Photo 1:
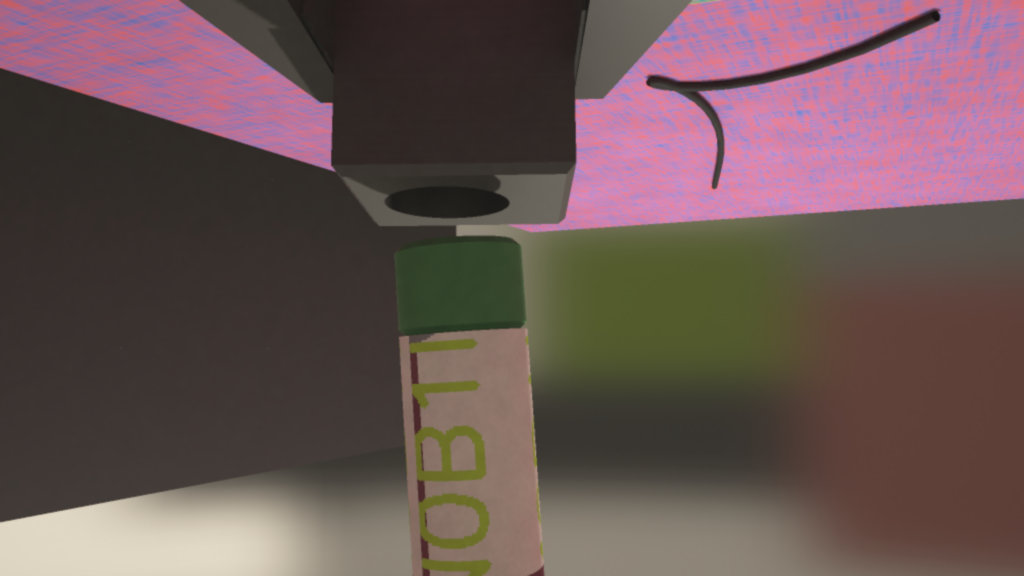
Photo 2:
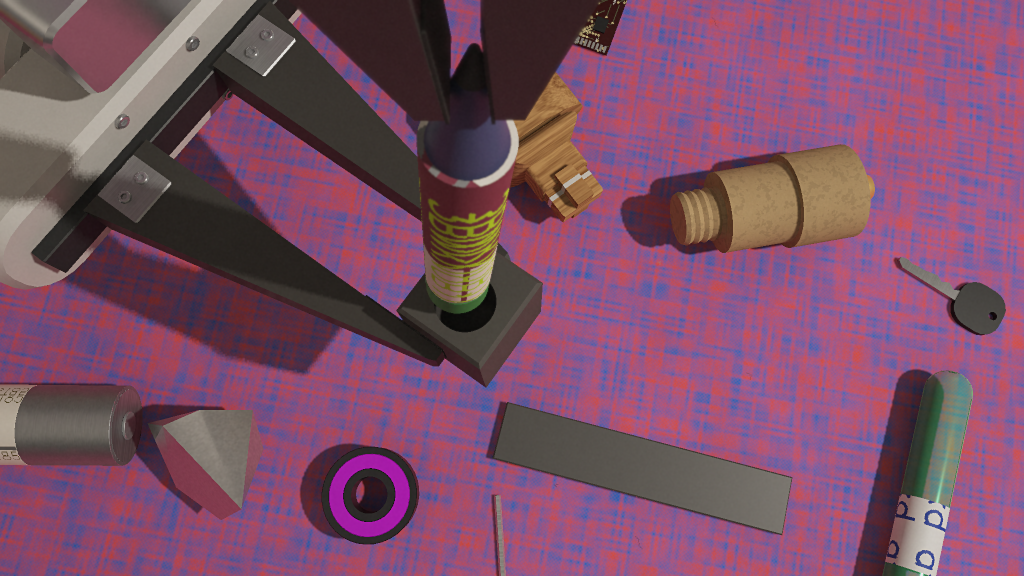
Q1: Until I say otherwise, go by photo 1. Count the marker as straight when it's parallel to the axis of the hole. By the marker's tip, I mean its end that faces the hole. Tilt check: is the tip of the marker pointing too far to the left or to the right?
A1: left
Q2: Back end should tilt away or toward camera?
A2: toward
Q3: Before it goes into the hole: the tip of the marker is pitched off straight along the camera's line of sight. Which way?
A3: Toward the lens
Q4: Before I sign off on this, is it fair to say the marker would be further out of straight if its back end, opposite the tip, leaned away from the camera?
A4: Yes
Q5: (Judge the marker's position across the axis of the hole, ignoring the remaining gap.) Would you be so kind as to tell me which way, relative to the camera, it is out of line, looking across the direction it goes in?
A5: Toward the camera
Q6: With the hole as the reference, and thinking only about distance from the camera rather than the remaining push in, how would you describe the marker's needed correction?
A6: Further from the camera
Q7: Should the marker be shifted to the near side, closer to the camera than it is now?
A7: No
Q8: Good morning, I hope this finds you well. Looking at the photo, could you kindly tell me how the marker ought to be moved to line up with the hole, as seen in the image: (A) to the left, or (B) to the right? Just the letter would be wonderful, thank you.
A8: A
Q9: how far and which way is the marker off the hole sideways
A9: 2 mm right
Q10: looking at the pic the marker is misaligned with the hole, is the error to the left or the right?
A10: to the right
